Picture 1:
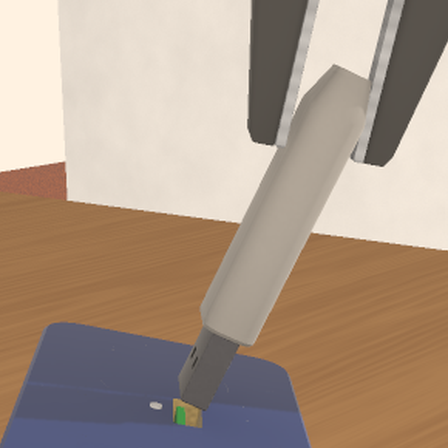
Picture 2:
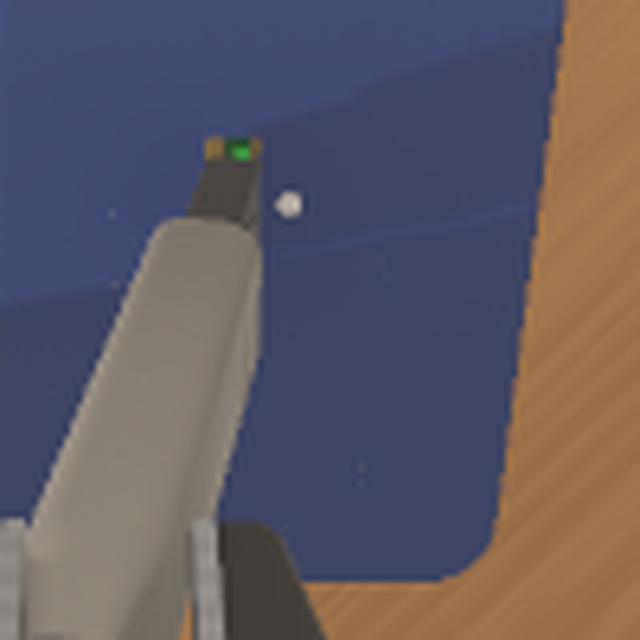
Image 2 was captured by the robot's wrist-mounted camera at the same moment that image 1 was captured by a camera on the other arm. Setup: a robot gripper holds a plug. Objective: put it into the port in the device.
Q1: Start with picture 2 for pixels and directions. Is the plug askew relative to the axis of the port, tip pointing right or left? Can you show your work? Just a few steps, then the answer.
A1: Tip at (232, 220)
30 mm back along its center line: (157, 437)
If it were straight, that would be at (262, 444)
The difference has a component of 103.8 px left
At about 14.64 px/mm, that's 103.8 / 14.64 = 7.1 mm
Its rear end leans asin(7.1 / 30) = 14° that way, so its tip points right
Answer: Right
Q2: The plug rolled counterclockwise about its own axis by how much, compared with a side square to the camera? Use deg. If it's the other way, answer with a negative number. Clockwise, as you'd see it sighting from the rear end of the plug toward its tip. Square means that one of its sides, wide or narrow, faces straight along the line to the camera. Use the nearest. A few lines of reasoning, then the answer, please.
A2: Across its tip, its midline runs from (206, 216) to (259, 223)
Square to the camera, that would run from (207, 210) to (258, 229)
So it's rolled about 15° counterclockwise
Answer: 15
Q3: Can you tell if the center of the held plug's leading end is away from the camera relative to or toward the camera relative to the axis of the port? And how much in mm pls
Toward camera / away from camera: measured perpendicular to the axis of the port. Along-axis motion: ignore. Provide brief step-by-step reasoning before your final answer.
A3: Picture 2: tip at (232, 220), port at (230, 201)
Picture 1: tip at (191, 394), port at (187, 412)
Let g be the gap along the axis, d the offset away from picture 2's camera, and s the offset to the right in picture 2
s ≈ 0.0 mm
In picture 2 it looks 1.6 mm out along the axis: 0.5 g + 0.87 d = 1.6
In picture 1 it looks 3.0 mm out along the axis: 0.95 g + 0.31 d - 0.08 s = 3.0
Solving: g = 3.1 mm, d = 0.0 mm
Answer: 0.0 mm
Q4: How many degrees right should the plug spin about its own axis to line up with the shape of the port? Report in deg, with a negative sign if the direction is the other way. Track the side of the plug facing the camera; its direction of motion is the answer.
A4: 2
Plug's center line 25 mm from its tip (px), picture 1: (262, 252)
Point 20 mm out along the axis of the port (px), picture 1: (213, 292)
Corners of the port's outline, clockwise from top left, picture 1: (173, 398), (201, 403), (202, 428), (173, 422)
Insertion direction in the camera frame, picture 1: [-0.18, 0.92, 0.36]
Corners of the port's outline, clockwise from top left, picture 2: (206, 136), (261, 138), (253, 263), (199, 262)
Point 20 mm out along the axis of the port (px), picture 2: (247, 333)
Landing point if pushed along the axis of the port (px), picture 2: (230, 201)
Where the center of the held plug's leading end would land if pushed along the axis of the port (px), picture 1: (187, 412)
